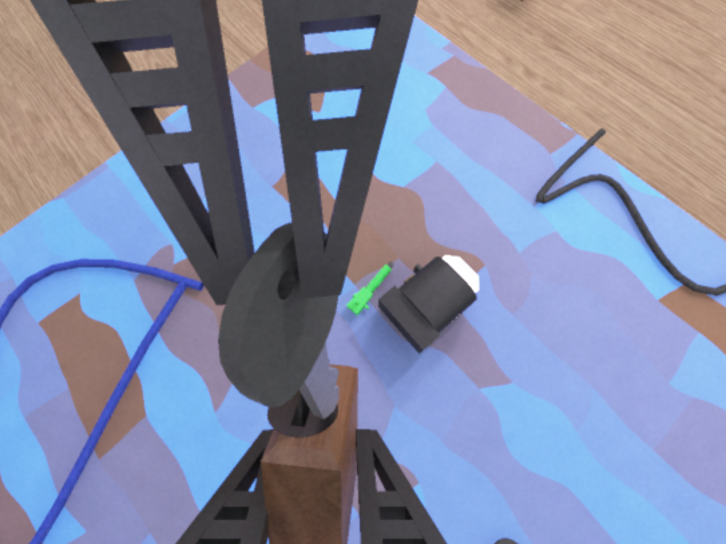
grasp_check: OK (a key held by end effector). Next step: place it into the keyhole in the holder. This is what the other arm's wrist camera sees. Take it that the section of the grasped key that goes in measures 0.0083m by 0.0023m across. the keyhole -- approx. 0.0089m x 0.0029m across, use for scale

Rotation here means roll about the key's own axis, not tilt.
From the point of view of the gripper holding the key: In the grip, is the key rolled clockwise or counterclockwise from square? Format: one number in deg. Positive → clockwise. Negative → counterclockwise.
+27
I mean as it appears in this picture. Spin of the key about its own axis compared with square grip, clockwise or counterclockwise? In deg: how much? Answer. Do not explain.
27° clockwise
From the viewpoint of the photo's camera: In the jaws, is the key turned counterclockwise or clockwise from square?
Clockwise
